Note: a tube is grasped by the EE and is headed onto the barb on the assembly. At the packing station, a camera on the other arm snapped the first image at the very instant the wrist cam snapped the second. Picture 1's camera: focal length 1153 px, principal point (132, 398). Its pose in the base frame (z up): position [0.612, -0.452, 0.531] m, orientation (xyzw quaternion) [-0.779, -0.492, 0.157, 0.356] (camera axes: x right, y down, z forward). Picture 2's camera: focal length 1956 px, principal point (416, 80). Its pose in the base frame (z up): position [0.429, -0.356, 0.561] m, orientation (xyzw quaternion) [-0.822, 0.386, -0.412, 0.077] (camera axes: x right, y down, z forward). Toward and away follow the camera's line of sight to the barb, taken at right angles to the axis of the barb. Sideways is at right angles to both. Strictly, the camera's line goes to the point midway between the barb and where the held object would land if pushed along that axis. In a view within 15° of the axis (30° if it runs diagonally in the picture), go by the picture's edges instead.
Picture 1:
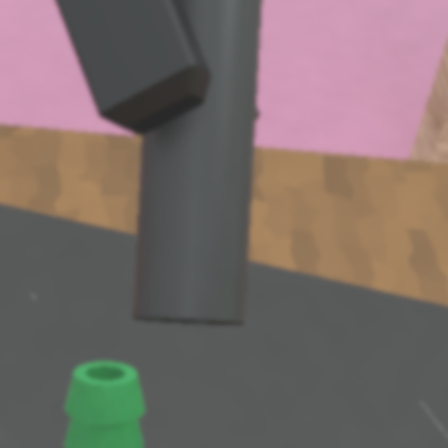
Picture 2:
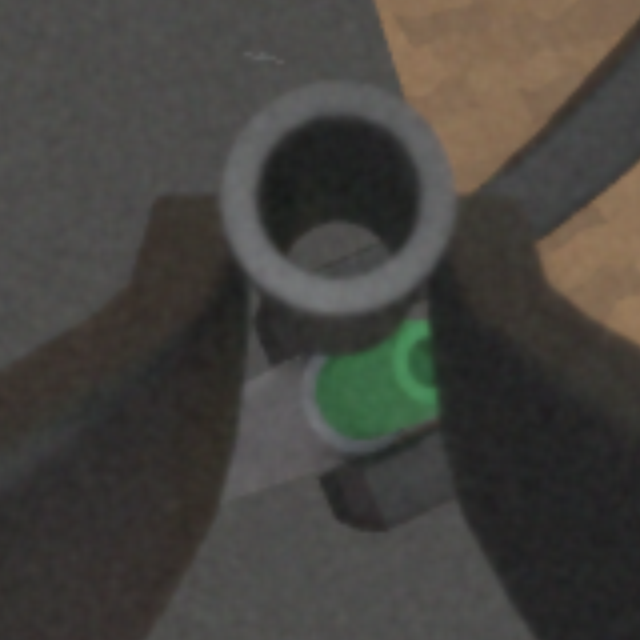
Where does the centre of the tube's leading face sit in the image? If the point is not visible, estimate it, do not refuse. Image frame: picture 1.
(188, 322)
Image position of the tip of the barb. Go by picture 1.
(105, 373)
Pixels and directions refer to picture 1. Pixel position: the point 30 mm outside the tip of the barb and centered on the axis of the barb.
(111, 86)
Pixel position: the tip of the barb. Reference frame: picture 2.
(431, 362)
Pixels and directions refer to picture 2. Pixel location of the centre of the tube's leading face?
(339, 278)
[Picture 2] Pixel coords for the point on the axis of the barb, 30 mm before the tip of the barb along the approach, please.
(591, 295)
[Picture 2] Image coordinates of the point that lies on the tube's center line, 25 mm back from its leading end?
(339, 247)
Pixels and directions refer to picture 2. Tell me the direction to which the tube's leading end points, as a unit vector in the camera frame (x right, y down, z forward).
[-0.04, 0.18, 0.98]
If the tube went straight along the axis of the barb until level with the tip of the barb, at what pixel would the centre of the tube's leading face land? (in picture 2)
(323, 287)
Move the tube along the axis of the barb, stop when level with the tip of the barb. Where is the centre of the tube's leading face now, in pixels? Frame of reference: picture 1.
(186, 354)
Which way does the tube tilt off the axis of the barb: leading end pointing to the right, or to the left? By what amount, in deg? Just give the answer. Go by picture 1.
1° left
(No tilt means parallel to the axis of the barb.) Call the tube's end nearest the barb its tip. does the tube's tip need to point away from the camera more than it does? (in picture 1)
yes
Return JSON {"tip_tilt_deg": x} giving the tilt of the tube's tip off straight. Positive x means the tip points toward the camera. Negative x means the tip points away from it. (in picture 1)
{"tip_tilt_deg": 20}
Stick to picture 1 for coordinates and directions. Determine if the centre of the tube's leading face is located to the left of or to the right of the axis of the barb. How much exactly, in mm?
8.9 mm right
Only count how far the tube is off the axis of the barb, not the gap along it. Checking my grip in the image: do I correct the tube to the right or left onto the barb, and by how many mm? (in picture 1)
Left, 8.9 mm
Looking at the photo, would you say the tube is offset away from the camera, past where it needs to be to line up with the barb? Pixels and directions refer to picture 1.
Yes
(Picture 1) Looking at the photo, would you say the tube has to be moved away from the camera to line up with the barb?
No
